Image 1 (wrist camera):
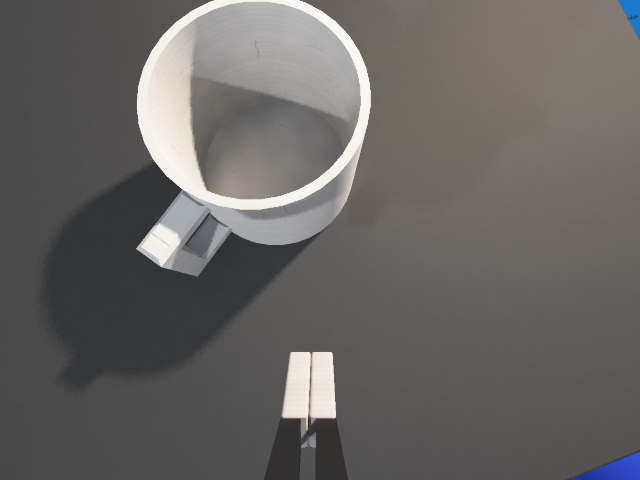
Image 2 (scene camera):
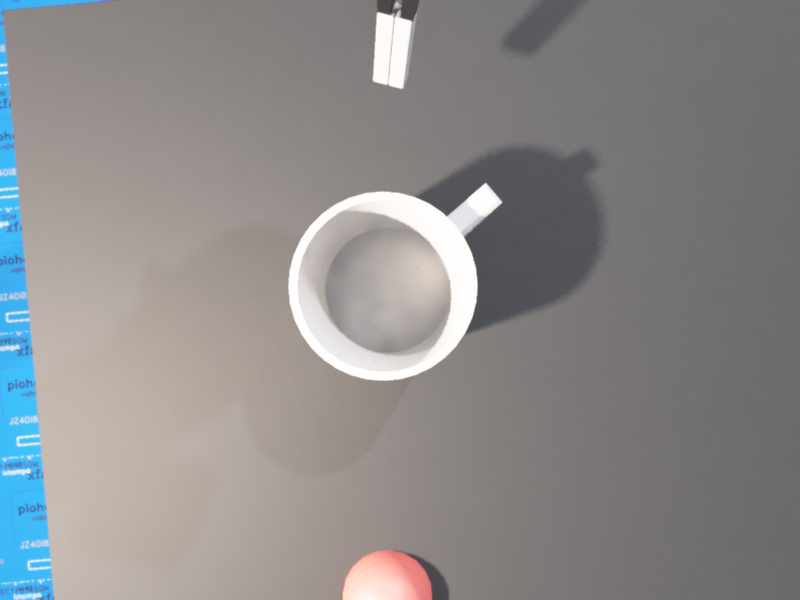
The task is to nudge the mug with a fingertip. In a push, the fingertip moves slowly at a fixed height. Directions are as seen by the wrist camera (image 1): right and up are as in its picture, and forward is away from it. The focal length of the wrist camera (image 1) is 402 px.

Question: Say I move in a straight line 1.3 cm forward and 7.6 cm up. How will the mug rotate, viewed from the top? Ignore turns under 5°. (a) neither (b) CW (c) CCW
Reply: c

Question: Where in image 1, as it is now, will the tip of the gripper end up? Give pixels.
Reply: (313, 148)

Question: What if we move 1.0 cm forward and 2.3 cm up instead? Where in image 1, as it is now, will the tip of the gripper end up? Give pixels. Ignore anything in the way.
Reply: (311, 292)

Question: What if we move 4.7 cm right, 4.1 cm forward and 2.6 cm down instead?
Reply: (420, 394)

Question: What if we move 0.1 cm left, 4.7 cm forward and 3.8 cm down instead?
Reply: (310, 416)

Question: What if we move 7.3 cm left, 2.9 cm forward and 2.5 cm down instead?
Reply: (133, 405)

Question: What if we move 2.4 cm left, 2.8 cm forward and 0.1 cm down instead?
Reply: (254, 346)

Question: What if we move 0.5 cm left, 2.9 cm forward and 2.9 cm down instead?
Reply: (300, 413)

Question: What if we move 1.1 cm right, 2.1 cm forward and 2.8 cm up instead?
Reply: (340, 275)
